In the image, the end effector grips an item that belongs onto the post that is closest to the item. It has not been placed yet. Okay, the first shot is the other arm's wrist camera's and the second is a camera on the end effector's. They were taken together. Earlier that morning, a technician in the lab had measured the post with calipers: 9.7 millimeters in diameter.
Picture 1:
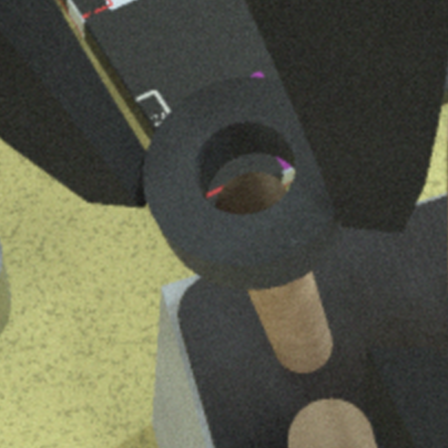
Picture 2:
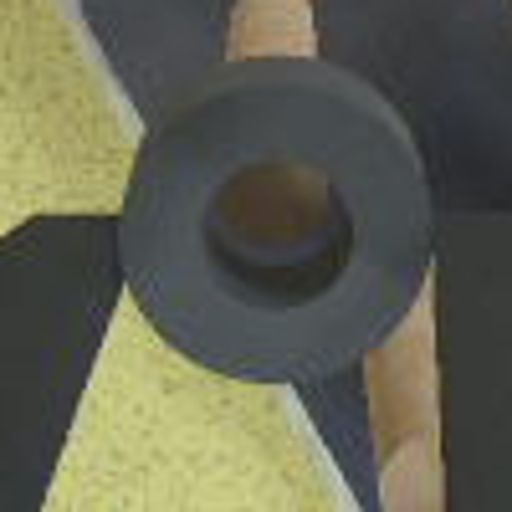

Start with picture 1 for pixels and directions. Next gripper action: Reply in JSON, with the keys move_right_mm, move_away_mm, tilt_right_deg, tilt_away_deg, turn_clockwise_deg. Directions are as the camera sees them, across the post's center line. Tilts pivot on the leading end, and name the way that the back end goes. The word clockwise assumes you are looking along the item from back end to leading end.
{"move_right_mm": -0.7, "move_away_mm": 0.0, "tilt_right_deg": 0, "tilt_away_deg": 0, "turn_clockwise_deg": 0}
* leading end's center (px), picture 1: (254, 197)
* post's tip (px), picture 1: (252, 207)
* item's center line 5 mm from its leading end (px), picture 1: (249, 181)
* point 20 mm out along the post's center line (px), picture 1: (227, 139)
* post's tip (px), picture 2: (269, 190)
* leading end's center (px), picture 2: (276, 196)
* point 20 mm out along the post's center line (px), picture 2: (268, 282)
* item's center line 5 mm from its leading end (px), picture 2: (276, 217)
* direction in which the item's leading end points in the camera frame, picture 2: [-0.07, -0.16, 0.99]
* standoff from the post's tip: 3 mm
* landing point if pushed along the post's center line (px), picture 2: (276, 186)
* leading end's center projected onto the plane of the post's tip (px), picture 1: (257, 205)
